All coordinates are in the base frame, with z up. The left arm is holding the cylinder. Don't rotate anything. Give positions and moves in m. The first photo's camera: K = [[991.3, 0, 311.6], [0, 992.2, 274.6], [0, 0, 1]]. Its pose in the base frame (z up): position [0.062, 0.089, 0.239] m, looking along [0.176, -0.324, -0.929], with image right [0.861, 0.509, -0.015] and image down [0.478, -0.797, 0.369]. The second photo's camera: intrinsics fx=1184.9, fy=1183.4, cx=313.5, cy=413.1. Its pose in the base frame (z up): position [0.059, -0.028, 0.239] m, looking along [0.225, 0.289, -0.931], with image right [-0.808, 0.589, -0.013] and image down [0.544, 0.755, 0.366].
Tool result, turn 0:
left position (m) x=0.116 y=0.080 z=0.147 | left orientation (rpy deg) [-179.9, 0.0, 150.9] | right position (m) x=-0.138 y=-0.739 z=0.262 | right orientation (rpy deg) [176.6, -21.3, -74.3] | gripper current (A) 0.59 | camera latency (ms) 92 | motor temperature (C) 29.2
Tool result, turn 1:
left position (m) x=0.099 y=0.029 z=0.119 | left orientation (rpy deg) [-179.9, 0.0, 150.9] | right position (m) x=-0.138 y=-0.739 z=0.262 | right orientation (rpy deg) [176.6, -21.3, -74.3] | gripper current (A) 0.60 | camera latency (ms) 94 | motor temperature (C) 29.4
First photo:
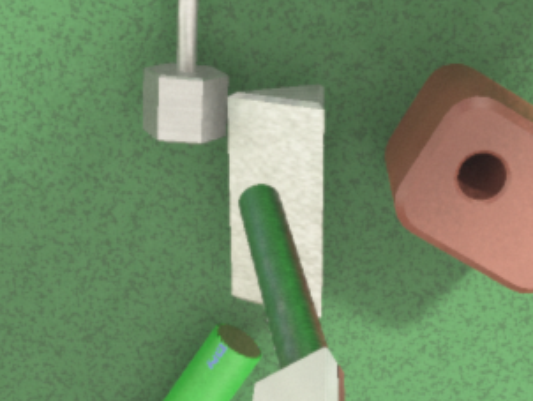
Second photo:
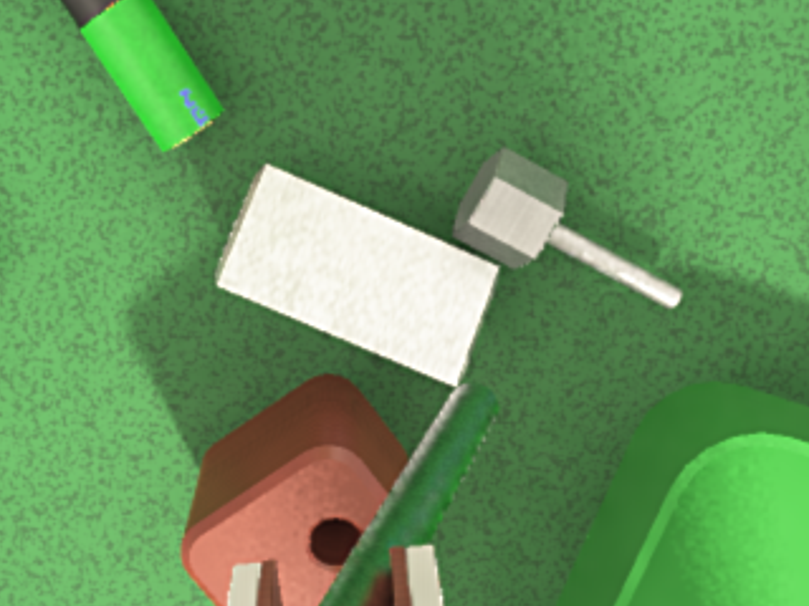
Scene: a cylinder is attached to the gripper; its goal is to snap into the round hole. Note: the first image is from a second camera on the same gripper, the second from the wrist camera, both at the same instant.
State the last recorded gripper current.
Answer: 0.60 A
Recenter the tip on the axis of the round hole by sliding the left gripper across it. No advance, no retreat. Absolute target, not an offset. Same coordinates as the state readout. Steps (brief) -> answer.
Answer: Now at x=0.099 y=0.029 z=0.119
Move by x=0.040 y=0.019 z=0.000
x: 0.099 + 0.040 = 0.139
y: 0.029 + 0.019 = 0.048
z: 0.119 + 0.000 = 0.119
Answer: x=0.139 y=0.048 z=0.119
